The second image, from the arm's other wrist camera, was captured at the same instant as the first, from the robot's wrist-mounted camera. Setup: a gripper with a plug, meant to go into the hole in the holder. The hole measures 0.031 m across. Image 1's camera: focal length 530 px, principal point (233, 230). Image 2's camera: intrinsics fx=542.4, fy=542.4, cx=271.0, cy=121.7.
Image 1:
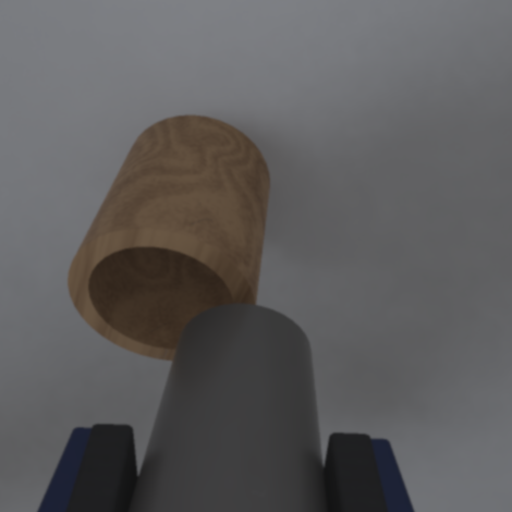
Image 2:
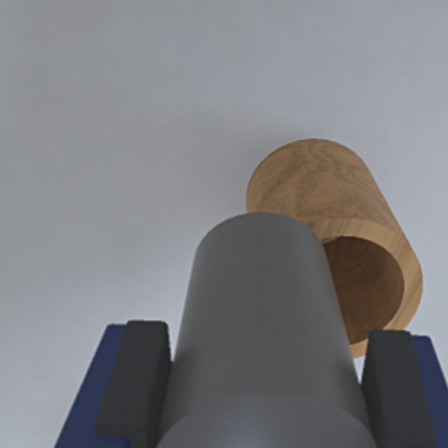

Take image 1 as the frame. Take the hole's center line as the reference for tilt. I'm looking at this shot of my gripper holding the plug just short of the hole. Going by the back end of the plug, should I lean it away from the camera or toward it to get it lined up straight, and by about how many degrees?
Away from the camera, 5°
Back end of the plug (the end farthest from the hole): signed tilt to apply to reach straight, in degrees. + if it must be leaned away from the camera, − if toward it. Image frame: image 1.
5°
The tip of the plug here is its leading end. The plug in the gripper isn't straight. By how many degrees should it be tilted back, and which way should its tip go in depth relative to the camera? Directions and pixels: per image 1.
5°, tip toward the camera
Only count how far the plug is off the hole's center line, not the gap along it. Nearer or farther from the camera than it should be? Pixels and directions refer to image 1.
farther
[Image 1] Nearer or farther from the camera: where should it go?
nearer
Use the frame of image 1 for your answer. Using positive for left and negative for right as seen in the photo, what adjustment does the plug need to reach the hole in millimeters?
+19.5 mm
